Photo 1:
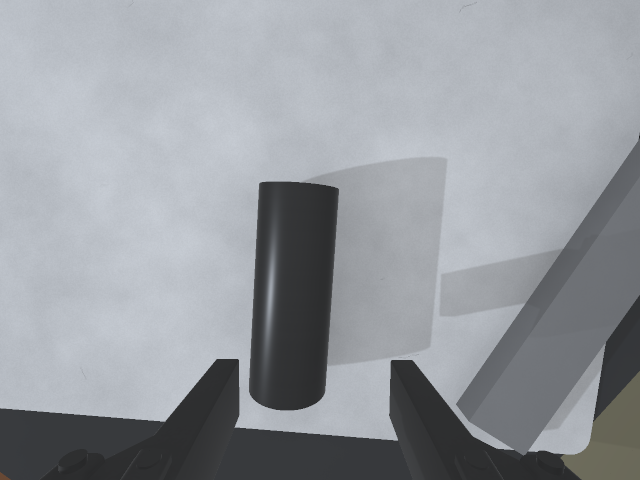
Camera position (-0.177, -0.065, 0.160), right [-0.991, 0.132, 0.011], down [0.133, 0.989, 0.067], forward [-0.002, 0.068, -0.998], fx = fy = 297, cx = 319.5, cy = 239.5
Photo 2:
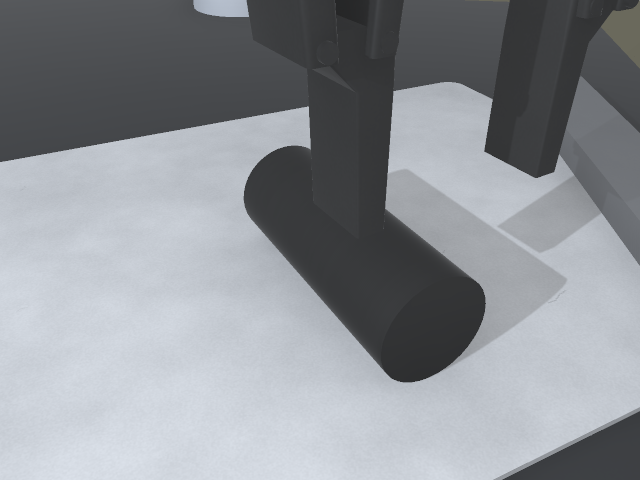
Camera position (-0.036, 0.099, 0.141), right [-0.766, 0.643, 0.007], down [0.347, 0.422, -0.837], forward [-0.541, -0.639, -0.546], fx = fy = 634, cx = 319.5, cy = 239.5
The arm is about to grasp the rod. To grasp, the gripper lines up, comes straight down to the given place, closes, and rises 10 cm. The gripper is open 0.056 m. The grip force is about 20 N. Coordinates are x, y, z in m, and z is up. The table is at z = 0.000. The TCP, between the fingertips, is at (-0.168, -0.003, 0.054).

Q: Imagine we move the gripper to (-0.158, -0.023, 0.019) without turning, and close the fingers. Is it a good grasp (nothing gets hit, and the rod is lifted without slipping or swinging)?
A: Yes.

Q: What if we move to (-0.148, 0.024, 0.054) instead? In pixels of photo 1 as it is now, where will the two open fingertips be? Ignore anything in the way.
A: (197, 464) and (345, 465)

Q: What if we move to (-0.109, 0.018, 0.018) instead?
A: (145, 403) and (258, 404)
